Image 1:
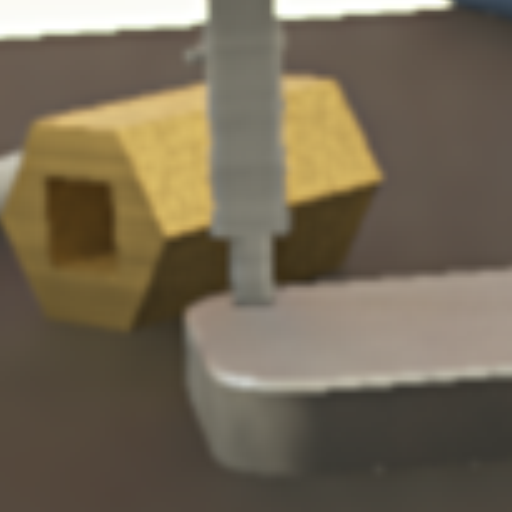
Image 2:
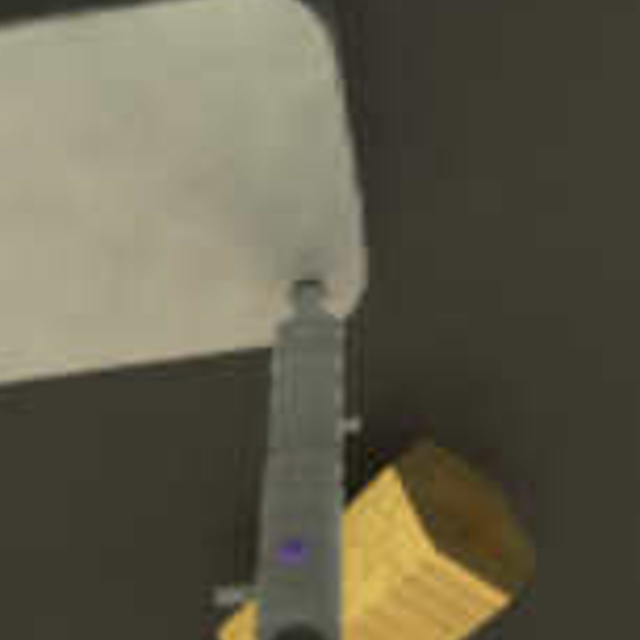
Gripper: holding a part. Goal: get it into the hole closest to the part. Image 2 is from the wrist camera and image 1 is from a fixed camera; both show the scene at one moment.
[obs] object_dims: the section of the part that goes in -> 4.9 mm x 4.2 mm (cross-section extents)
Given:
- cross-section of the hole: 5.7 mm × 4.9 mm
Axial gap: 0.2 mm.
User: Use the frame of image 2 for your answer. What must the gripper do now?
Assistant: It's lined up and straight, so guide it straight in.
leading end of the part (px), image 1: x=252, y=300
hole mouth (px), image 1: x=253, y=302
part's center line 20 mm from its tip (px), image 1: x=246, y=136
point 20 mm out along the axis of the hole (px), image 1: x=244, y=138
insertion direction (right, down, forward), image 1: [0.07, 0.96, 0.26]
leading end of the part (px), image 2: x=309, y=297
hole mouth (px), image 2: x=309, y=295
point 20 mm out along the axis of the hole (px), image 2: x=308, y=380
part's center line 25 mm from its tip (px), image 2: x=306, y=405
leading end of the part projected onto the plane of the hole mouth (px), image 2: x=309, y=296
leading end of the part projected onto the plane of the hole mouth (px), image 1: x=252, y=301
